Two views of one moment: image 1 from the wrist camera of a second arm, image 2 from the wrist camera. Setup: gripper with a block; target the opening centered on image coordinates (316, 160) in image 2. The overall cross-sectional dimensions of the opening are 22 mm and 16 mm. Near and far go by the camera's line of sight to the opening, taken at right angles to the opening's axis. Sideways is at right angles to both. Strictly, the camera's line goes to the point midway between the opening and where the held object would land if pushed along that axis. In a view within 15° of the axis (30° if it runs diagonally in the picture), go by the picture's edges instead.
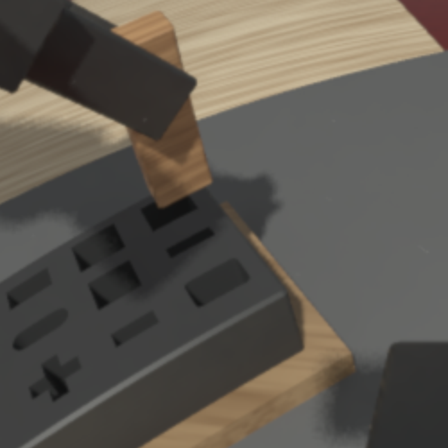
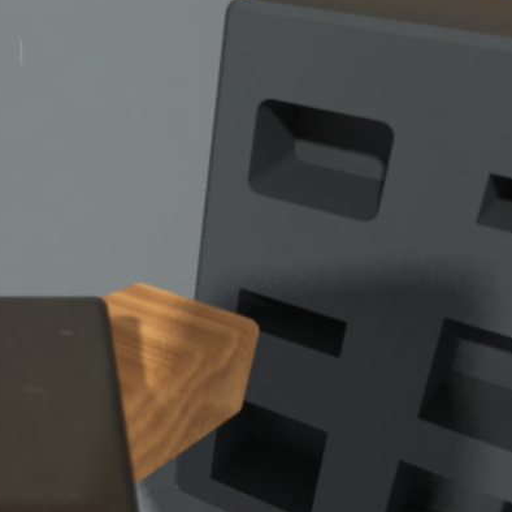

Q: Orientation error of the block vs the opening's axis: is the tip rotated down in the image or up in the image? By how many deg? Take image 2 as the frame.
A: 7 deg down
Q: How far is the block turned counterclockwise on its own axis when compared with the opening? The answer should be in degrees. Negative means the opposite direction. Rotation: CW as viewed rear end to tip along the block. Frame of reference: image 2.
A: 0
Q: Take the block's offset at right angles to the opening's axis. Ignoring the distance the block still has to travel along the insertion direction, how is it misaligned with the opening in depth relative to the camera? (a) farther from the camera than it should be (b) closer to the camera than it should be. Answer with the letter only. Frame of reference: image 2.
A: a
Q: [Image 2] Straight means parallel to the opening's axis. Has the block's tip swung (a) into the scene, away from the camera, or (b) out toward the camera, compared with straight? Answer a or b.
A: a
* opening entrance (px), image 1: (216, 281)
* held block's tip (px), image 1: (180, 184)
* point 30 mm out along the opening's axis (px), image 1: (191, 217)
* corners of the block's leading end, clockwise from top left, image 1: (148, 186), (197, 161), (212, 182), (161, 208)
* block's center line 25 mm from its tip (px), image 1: (162, 131)
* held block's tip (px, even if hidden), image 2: (186, 346)
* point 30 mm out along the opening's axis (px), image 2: (226, 224)
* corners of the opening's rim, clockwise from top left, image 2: (258, 96), (397, 124), (375, 225), (246, 191)
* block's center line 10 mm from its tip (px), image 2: (153, 364)
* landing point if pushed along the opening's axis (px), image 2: (281, 266)
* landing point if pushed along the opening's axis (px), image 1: (205, 251)
